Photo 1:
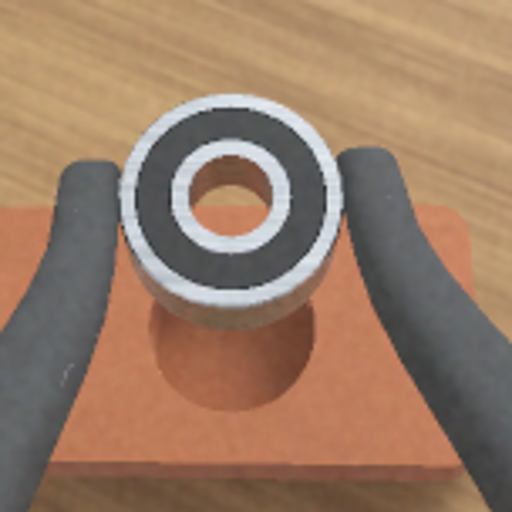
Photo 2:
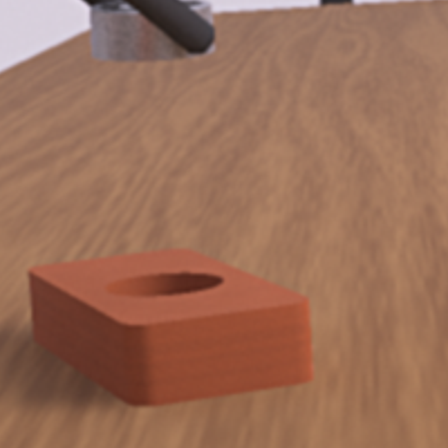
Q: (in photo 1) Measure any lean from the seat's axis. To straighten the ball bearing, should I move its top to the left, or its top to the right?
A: Top to the left

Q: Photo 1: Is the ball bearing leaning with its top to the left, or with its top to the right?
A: Top to the right

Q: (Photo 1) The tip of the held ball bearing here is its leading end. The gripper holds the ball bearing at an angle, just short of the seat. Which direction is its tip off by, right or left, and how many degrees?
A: Left, 4 degrees

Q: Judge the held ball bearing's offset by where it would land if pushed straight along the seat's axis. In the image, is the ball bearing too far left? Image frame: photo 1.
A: No

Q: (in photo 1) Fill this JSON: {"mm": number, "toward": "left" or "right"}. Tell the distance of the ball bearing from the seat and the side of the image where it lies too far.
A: {"mm": 3.3, "toward": "right"}
